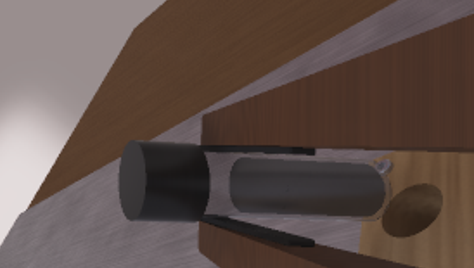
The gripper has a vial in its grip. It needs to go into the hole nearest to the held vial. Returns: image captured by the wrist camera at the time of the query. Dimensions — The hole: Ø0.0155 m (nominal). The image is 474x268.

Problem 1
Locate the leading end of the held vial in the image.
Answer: (370, 190)

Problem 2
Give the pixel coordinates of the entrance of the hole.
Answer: (411, 210)

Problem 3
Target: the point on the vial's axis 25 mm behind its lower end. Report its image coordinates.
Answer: (275, 186)

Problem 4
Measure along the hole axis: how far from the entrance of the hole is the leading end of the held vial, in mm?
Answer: 9 mm

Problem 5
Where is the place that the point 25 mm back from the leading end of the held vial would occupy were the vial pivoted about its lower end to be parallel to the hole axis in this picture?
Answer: (294, 127)

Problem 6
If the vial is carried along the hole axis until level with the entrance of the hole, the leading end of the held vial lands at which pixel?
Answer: (398, 213)

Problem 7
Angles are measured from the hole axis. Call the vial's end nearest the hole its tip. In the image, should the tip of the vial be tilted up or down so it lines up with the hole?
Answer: down

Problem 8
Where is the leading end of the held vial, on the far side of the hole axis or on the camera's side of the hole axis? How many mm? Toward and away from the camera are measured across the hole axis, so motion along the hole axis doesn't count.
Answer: 2 mm to the far side

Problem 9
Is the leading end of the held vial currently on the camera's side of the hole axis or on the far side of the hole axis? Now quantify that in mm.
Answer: 2 mm to the far side

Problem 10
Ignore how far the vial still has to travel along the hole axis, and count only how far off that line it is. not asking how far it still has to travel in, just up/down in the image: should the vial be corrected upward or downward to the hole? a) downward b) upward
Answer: b

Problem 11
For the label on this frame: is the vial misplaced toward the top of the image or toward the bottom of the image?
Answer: Bottom

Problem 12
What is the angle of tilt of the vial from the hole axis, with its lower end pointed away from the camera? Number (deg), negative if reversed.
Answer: 15

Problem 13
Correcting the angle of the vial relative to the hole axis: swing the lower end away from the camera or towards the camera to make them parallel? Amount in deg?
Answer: 15° towards
